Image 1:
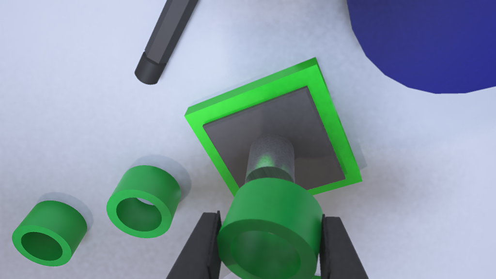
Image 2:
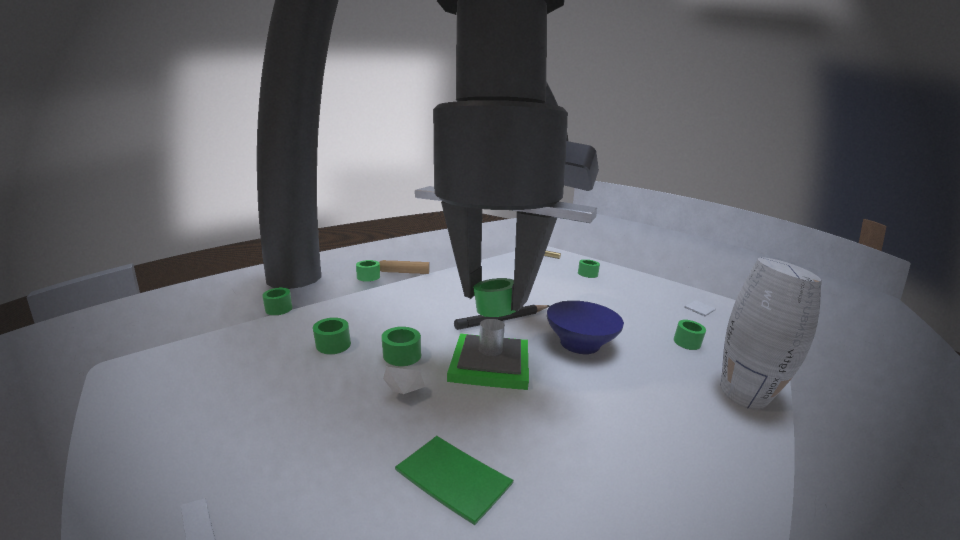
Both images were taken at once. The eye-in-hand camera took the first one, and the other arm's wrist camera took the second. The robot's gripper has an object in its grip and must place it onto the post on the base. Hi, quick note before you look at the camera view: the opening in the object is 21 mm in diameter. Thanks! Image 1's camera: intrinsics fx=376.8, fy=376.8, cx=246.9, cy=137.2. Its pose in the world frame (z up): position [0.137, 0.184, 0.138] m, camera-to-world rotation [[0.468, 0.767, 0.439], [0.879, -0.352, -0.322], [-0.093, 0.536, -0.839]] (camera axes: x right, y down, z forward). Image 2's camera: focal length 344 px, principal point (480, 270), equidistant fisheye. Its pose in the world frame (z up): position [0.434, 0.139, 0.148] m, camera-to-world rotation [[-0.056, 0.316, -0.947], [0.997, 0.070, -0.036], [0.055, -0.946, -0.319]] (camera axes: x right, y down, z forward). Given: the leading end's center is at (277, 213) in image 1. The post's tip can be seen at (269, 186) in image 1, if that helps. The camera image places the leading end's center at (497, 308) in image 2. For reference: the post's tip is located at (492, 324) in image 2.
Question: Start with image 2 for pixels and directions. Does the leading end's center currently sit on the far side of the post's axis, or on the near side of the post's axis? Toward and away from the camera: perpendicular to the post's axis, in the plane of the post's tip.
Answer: near side
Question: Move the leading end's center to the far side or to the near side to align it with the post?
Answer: far side
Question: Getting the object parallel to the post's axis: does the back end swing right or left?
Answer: right
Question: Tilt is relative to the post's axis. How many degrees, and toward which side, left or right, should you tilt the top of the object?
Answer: 10 degrees, right
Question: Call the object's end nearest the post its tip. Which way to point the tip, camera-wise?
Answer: Away from the camera.
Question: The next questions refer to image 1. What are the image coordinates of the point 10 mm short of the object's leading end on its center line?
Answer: (270, 236)
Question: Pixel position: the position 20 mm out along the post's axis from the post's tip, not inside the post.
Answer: (266, 227)
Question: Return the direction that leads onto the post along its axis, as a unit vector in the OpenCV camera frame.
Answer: [0.09, -0.54, 0.84]
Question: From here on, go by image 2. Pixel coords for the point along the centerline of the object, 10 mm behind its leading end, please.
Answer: (496, 295)
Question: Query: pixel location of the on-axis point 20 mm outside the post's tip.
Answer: (494, 299)
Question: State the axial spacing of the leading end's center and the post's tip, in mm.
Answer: 13.4
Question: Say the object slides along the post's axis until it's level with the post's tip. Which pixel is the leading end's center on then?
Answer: (496, 325)
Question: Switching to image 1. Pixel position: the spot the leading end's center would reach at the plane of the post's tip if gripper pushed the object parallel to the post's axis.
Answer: (278, 186)
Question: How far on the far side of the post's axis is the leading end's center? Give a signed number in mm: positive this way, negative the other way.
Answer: -0.1
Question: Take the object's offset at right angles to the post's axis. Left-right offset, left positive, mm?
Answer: -3.1 mm
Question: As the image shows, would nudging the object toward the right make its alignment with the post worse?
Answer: Yes
